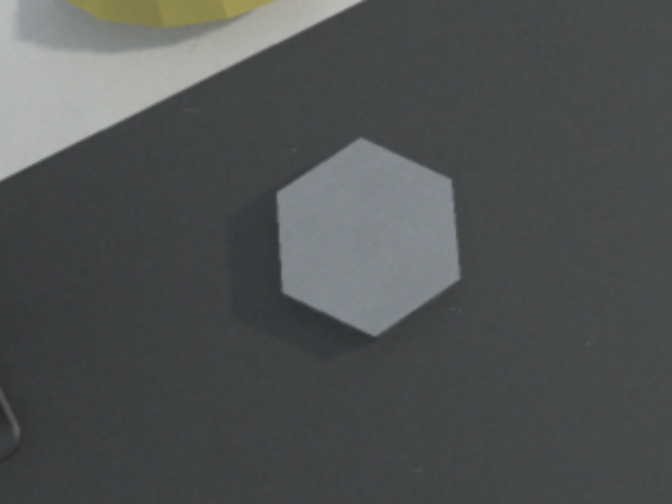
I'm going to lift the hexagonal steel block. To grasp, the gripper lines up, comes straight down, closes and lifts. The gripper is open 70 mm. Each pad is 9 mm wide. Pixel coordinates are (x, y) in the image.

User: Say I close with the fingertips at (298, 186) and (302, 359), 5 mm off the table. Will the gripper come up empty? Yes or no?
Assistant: Yes
